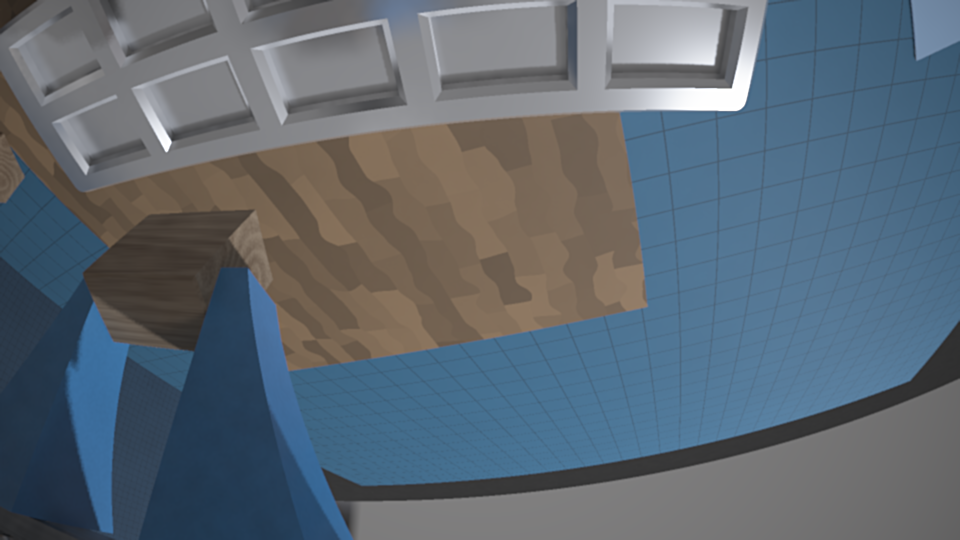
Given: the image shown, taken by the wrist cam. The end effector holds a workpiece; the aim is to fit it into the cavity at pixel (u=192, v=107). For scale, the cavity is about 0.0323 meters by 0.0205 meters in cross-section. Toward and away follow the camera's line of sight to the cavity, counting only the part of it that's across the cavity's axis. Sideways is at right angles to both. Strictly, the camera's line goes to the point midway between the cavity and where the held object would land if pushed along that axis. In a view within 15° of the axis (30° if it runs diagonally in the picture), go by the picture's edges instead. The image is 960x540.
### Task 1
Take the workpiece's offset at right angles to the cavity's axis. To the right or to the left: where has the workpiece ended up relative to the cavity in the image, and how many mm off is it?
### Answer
To the right, 21.7 mm
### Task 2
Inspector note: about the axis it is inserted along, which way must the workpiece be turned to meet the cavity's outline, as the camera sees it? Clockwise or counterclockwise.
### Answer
counterclockwise
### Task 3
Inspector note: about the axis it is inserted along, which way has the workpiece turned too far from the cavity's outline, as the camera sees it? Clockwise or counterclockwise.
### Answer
clockwise
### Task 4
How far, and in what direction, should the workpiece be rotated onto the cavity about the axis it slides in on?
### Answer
6 degrees counterclockwise
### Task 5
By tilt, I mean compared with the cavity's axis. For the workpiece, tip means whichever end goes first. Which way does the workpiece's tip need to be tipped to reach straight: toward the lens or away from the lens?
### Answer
Toward the lens, by 12°.
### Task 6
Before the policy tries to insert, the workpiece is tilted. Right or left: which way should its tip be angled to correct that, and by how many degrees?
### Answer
Left, 15 degrees
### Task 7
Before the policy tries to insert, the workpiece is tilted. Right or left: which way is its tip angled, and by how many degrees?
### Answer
Right, 15 degrees
